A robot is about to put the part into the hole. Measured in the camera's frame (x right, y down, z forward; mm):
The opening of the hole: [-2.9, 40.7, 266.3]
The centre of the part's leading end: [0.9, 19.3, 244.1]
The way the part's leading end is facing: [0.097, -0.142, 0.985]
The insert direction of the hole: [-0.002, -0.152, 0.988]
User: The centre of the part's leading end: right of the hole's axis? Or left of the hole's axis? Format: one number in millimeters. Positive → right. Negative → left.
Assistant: 4
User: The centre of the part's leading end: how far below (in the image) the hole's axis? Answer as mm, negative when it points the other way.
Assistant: -25
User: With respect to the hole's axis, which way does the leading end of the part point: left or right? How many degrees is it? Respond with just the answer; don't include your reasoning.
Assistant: Right, 6°
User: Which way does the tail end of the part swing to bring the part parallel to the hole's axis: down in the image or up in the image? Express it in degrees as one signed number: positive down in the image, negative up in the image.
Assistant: 1
